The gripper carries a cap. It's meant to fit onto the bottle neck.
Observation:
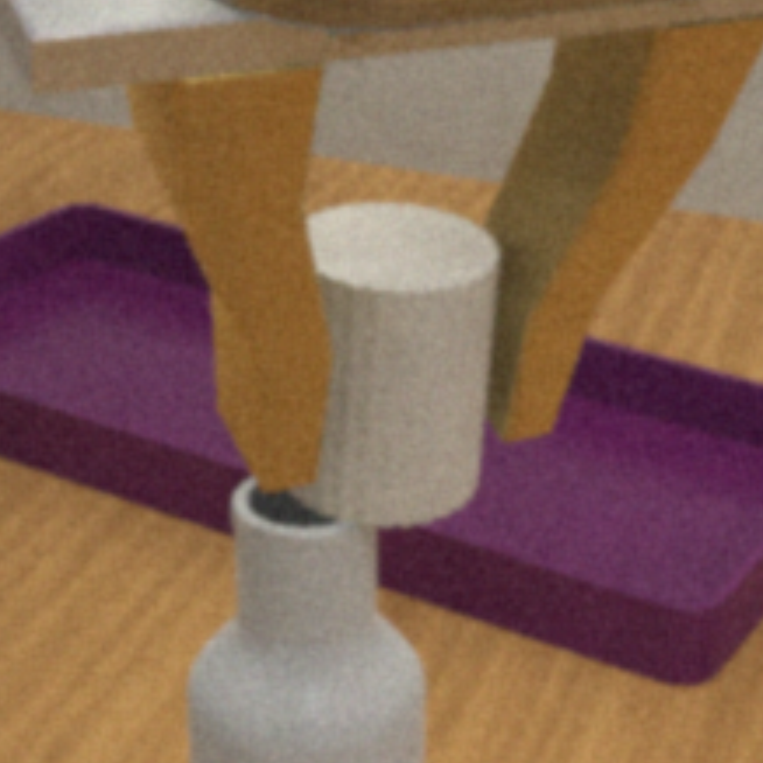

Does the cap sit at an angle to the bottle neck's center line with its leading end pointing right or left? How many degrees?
3 degrees left

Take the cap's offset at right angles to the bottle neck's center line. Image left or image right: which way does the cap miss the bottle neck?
Image right

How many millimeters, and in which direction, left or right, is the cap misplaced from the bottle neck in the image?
9 mm, right

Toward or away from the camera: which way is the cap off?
Away from the camera

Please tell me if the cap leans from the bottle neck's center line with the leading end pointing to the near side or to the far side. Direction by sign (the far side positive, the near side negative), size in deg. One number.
+3
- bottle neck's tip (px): (305, 498)
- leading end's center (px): (379, 473)
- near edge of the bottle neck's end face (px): (304, 534)
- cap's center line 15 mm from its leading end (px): (387, 360)
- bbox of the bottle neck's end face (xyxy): [233, 463, 377, 534]
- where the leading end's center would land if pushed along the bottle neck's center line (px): (379, 482)
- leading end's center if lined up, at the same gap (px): (305, 488)
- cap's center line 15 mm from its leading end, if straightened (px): (381, 357)
